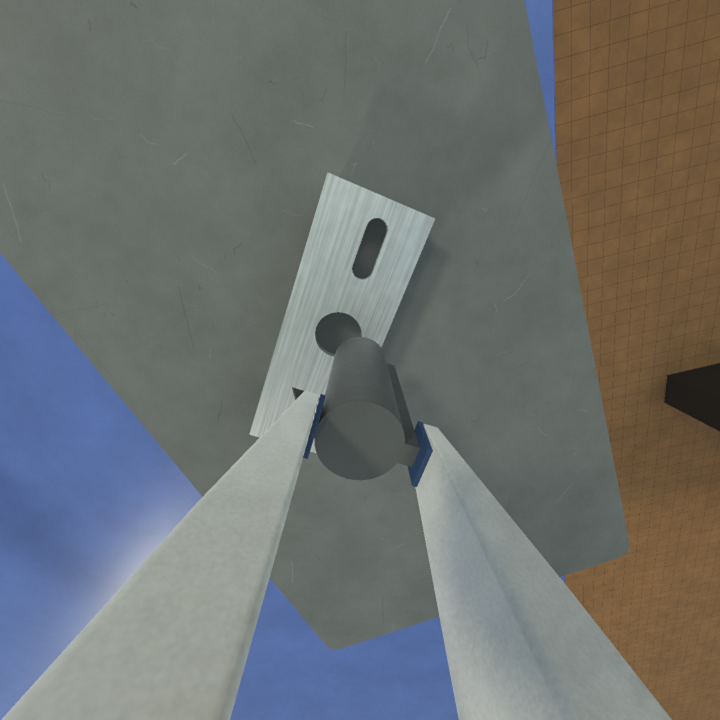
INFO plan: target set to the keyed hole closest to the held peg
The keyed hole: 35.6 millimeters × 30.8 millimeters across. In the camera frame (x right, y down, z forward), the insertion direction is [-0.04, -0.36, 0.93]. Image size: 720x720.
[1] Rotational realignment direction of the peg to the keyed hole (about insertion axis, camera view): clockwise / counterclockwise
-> clockwise
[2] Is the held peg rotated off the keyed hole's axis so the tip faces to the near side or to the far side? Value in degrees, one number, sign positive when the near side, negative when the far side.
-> -3
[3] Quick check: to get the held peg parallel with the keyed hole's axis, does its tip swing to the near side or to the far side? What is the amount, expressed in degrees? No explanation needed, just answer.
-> 3° to the near side
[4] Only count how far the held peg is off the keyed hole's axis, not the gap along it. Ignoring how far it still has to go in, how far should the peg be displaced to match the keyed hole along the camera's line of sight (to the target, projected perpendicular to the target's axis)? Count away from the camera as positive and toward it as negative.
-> -7.4 mm
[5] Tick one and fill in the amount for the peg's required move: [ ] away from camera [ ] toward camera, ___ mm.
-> Toward camera, 7.4 mm
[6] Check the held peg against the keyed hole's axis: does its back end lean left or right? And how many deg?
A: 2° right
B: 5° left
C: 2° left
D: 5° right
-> C
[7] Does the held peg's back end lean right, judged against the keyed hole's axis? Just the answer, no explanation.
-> no
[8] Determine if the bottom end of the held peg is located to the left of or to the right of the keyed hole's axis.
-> right
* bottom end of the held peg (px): [359, 361]
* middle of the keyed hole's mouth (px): [338, 335]
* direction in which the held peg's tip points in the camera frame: [0.00, -0.31, 0.95]
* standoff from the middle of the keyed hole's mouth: 30.2 mm
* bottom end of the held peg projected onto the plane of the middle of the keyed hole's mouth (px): [357, 345]
